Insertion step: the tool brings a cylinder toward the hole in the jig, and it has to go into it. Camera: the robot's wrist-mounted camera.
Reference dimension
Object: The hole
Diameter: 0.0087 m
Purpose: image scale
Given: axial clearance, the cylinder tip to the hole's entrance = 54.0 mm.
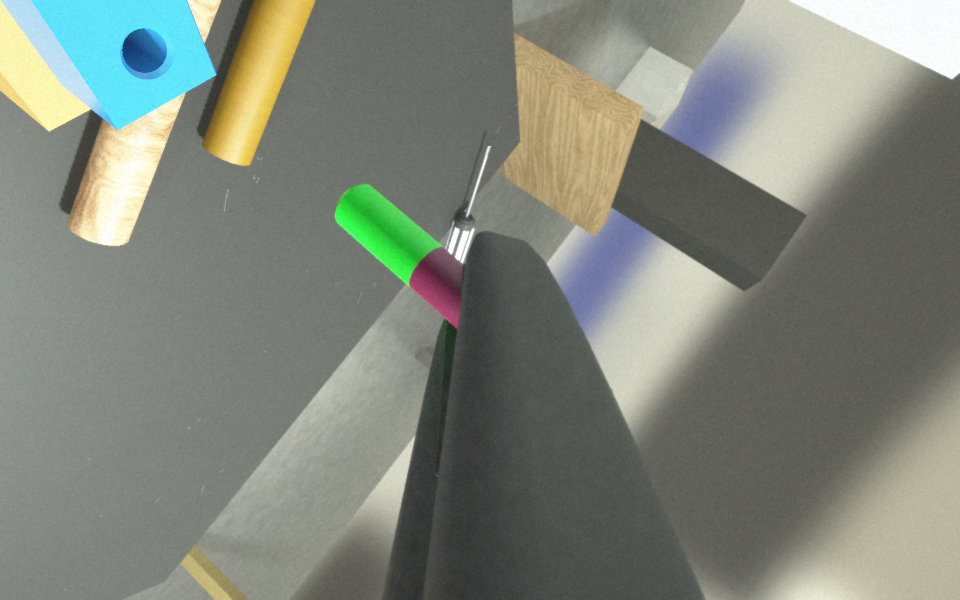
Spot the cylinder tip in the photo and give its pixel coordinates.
(349, 200)
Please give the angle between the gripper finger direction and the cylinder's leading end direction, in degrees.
52°
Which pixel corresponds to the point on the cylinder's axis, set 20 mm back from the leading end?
(432, 272)
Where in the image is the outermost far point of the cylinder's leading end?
(357, 205)
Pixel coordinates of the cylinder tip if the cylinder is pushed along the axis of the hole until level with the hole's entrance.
(148, 53)
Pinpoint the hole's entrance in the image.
(148, 53)
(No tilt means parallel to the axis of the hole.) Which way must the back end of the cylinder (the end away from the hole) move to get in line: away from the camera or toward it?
Away from the camera
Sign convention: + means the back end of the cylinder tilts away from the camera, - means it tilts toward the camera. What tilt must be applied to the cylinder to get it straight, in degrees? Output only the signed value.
+2
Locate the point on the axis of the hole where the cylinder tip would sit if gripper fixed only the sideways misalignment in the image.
(349, 200)
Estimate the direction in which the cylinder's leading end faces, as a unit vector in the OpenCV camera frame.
[-0.74, -0.63, 0.25]
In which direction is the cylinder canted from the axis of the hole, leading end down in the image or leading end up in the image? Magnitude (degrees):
Up, 4°
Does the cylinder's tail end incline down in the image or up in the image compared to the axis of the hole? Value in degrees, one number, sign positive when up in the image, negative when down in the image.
-4
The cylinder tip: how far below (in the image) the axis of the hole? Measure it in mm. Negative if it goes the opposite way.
0.0
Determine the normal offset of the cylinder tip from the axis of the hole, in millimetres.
0.0 mm
